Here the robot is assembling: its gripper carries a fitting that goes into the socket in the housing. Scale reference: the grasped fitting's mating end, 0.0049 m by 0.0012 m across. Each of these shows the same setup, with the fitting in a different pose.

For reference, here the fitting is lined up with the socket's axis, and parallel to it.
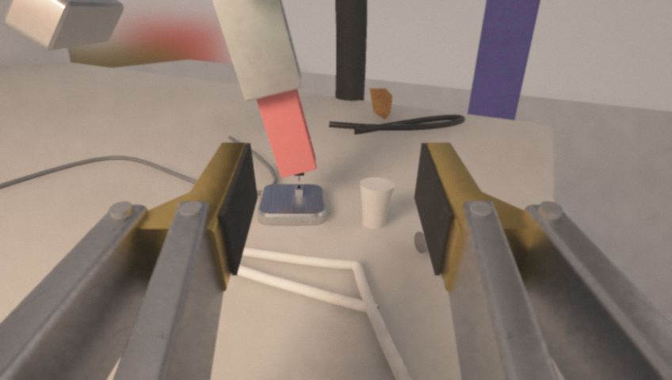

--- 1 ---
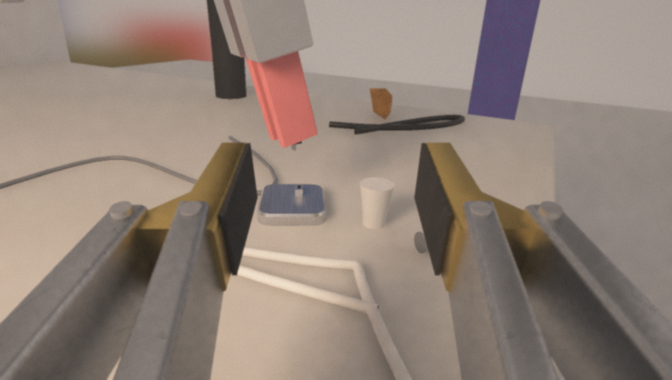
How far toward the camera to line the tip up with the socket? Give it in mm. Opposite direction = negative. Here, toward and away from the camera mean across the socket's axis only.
-3.6
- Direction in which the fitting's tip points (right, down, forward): [-0.04, 0.92, 0.40]

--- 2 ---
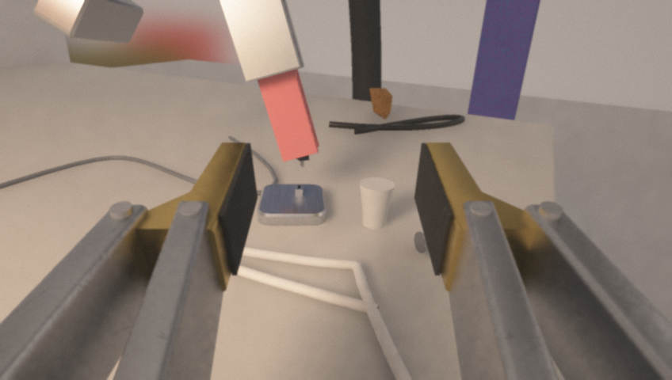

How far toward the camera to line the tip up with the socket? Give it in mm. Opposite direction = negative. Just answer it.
7.4
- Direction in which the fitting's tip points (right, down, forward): [-0.01, 0.96, 0.30]

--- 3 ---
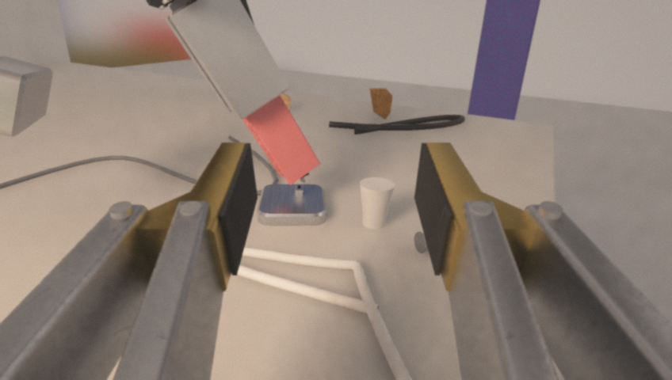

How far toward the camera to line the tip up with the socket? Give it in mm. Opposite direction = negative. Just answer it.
-1.9
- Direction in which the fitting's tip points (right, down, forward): [0.22, 0.88, 0.41]

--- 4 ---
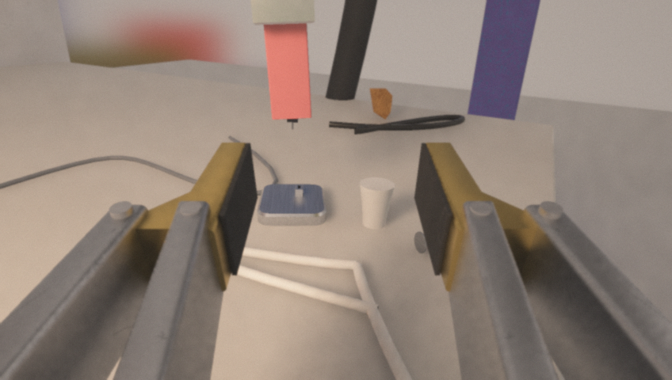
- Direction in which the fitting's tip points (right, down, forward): [-0.04, 0.92, 0.40]
